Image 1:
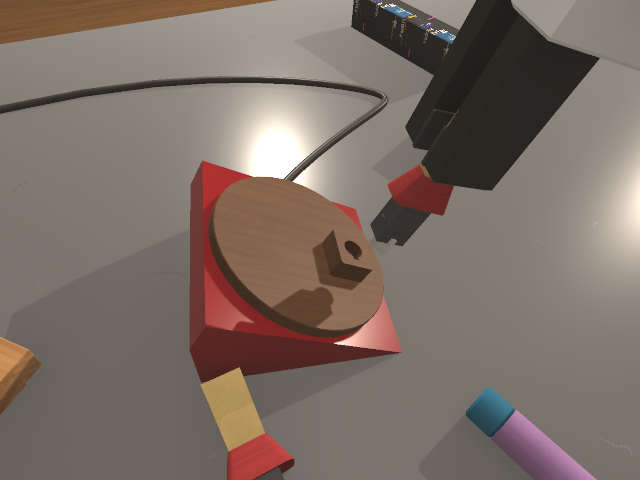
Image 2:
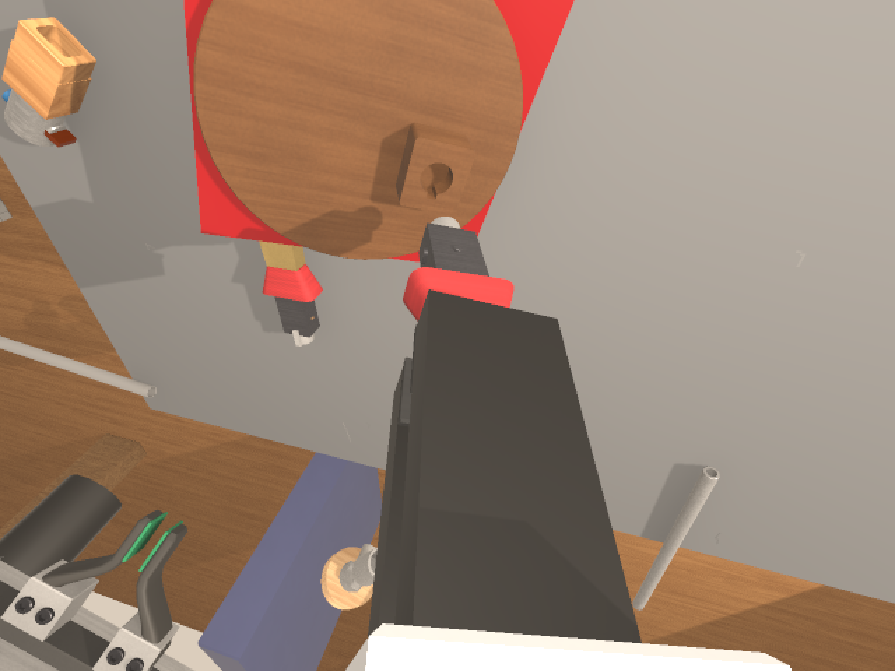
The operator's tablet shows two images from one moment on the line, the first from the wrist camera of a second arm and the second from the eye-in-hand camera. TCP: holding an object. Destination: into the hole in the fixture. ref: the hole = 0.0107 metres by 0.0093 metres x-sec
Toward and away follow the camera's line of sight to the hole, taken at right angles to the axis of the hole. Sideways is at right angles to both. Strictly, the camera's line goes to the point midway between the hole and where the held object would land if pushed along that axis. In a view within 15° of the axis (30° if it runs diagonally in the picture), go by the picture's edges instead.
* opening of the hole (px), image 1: (353, 248)
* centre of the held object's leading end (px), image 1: (378, 244)
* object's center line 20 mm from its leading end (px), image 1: (406, 211)
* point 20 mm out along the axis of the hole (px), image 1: (380, 219)
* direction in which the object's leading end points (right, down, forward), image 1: [-0.45, 0.64, 0.62]
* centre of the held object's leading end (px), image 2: (443, 230)
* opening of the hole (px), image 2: (436, 178)
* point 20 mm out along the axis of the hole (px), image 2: (451, 218)
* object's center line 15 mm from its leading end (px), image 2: (451, 263)
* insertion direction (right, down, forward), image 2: [-0.19, -0.72, 0.67]
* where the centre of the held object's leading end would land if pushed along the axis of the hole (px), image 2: (435, 204)
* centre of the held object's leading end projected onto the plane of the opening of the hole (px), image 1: (360, 263)
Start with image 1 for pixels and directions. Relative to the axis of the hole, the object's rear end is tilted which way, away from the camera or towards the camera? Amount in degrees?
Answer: 2° towards
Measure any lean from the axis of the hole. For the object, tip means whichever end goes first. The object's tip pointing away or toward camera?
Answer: away
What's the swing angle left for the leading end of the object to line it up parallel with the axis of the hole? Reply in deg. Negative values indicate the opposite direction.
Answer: 3
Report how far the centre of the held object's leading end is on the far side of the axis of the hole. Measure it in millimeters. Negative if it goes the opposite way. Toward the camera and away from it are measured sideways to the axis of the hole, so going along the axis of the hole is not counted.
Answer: -4.3
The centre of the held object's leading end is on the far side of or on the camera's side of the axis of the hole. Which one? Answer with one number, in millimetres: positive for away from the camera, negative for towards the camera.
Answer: -4.3
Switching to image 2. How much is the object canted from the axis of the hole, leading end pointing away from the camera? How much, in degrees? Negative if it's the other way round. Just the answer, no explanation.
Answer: 2
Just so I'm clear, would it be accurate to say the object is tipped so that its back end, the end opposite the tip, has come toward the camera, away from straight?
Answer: Yes
